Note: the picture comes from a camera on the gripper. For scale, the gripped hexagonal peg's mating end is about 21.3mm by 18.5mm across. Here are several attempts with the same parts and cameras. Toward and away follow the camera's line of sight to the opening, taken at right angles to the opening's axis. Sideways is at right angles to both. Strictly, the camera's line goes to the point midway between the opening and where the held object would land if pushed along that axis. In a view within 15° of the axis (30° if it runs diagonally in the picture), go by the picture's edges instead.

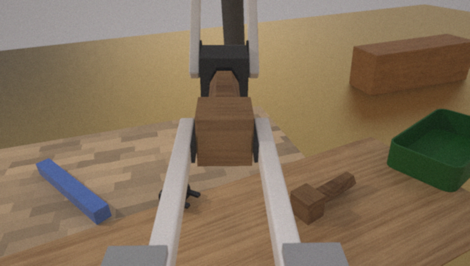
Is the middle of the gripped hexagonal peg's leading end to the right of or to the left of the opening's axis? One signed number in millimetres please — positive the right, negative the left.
0.0
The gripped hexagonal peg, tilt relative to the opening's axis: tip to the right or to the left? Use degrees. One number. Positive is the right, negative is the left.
0
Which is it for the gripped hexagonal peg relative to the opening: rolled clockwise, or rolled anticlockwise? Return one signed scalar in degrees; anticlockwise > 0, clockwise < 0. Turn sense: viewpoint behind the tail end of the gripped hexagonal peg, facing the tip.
0
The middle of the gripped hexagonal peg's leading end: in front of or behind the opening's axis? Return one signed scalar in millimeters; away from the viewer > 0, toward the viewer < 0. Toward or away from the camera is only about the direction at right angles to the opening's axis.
0.0
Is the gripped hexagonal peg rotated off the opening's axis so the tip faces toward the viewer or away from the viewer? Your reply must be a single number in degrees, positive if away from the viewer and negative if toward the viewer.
0
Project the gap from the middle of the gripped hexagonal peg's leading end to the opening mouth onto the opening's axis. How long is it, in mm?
4.5 mm

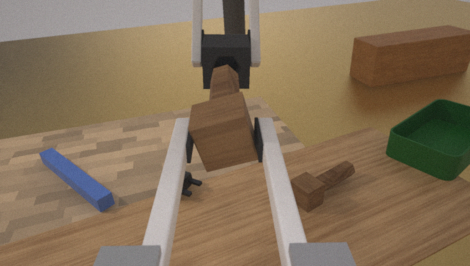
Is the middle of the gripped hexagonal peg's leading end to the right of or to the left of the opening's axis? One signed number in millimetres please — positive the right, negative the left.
-1.6
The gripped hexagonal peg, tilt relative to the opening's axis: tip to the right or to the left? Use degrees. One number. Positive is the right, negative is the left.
0
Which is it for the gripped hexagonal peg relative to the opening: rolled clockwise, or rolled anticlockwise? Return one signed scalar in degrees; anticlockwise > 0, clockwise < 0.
17
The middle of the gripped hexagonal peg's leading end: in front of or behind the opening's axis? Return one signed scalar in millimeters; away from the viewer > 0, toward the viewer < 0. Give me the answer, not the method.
1.7
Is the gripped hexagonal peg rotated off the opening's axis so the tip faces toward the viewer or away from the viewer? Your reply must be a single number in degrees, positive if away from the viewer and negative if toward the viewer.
-2
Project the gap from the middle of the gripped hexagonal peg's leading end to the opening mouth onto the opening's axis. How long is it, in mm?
12.9 mm

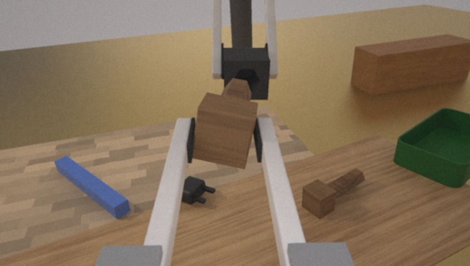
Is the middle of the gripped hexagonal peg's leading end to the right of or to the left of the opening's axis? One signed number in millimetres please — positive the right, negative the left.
-7.8
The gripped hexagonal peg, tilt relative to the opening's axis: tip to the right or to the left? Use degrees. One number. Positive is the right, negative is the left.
7
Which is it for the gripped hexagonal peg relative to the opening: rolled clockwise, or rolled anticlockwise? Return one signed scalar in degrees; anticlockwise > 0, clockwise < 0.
-9
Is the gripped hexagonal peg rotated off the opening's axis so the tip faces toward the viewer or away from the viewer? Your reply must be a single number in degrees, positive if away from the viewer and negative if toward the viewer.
7
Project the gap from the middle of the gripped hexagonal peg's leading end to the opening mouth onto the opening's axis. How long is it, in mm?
20.9 mm

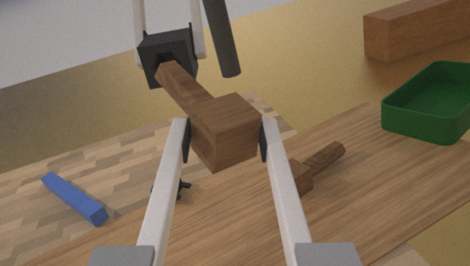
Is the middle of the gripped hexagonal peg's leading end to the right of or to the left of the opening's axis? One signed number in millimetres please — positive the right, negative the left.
2.7
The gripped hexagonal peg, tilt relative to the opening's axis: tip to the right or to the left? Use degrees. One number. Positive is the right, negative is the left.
-33
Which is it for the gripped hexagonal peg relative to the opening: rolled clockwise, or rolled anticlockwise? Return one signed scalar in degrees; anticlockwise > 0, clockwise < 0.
-10
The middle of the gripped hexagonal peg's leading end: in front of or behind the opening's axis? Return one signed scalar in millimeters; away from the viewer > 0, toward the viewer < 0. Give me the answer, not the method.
-3.5
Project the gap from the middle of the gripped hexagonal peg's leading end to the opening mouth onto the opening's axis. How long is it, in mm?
22.1 mm

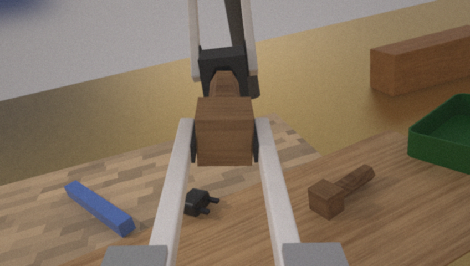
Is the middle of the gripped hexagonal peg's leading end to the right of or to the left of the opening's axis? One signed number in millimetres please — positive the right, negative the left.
0.5
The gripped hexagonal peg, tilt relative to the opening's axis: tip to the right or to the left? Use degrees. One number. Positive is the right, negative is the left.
-2
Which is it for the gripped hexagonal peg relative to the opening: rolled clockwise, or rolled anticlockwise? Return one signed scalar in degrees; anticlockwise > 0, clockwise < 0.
-7
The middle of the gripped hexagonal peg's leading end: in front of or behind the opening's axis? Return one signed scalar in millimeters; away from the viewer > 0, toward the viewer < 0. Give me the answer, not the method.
-1.9
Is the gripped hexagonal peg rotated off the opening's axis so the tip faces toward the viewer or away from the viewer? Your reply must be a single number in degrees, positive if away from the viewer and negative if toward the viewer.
-3
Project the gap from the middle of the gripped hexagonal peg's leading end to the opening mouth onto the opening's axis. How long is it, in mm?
Unclear from this far: roughly 0 to 25 mm. A closer look would help.

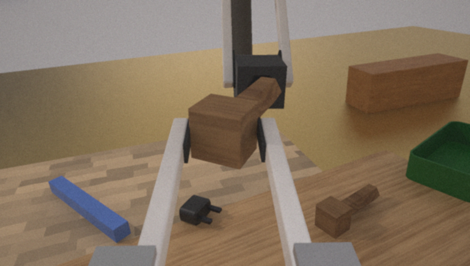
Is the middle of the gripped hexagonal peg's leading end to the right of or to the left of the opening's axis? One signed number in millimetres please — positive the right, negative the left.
4.4
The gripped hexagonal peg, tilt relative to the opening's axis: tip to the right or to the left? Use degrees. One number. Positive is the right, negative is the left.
25
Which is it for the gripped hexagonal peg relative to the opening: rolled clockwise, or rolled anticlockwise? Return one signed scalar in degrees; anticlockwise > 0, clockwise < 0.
0
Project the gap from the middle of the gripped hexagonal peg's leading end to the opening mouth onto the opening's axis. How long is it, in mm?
6.0 mm

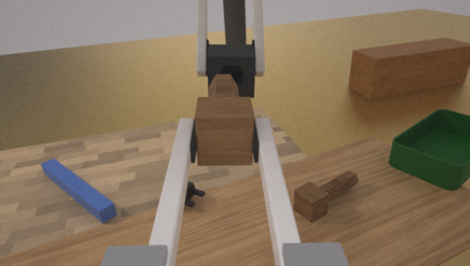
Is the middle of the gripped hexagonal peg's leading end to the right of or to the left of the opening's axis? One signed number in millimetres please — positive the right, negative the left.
-6.4
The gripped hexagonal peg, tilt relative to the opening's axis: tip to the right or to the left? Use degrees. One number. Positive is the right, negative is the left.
0
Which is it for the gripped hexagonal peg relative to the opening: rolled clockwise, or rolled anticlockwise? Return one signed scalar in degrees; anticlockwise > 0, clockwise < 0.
0
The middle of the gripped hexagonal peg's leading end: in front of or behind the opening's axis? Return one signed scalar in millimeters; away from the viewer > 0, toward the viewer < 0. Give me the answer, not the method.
2.1
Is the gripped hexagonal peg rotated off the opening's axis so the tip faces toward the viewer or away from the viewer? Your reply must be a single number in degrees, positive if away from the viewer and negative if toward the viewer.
2
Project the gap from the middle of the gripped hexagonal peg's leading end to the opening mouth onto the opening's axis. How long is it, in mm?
10.8 mm

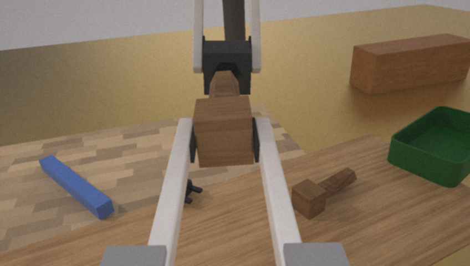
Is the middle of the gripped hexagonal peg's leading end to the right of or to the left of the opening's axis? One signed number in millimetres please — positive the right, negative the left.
-2.5
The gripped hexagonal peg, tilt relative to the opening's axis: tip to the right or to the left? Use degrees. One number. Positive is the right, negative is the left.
0
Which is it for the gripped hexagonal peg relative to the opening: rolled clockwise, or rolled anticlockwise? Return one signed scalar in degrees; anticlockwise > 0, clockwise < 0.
4
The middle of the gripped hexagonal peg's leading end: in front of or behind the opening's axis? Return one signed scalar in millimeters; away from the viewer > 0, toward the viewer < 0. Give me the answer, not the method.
2.5
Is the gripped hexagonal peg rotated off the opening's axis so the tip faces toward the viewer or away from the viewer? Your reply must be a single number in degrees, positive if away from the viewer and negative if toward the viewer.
0
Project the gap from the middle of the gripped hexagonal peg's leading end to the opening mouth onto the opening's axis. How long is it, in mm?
9.9 mm
